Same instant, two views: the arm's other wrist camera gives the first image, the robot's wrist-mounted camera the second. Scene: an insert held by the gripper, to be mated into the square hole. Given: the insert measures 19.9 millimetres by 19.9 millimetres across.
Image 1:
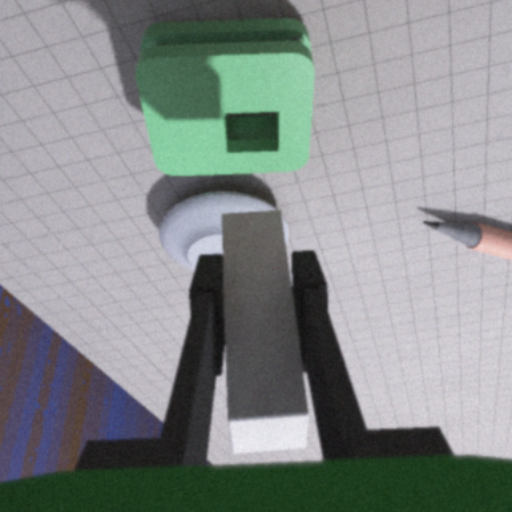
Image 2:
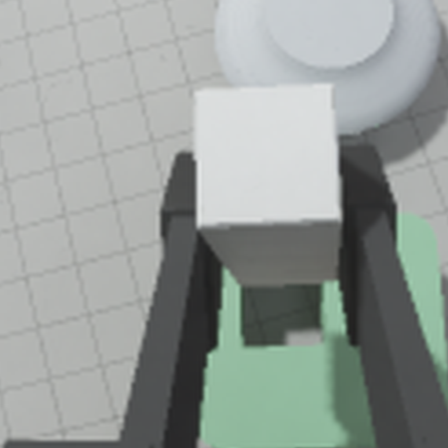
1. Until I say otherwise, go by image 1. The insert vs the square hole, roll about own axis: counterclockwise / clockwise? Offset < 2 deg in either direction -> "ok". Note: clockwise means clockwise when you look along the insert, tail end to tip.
ok

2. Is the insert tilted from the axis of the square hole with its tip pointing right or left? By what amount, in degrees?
left, 2 deg

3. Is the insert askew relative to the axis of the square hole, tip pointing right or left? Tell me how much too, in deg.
left, 2 deg

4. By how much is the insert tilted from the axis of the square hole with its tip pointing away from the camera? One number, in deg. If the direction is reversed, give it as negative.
5

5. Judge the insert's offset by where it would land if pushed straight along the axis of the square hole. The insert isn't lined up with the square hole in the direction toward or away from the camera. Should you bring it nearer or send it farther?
Nearer

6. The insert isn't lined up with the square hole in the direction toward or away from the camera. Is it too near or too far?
Too far
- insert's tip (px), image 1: (252, 230)
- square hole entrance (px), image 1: (252, 132)
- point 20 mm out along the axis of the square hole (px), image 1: (253, 170)
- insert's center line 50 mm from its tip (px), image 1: (262, 361)
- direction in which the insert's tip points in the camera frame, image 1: [-0.07, -0.69, 0.72]
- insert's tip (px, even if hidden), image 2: (285, 237)
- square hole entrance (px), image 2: (282, 305)
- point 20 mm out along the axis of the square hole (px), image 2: (282, 289)
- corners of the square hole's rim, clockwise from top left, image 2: (239, 265), (322, 262), (326, 344), (241, 347)
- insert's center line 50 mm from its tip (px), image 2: (273, 186)
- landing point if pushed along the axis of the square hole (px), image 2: (286, 280)
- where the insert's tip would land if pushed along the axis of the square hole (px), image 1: (249, 144)

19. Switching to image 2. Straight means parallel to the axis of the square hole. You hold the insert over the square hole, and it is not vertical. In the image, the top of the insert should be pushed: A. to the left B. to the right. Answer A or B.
B

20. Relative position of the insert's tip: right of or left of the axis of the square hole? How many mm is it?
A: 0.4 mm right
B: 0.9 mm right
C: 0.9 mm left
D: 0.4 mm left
B
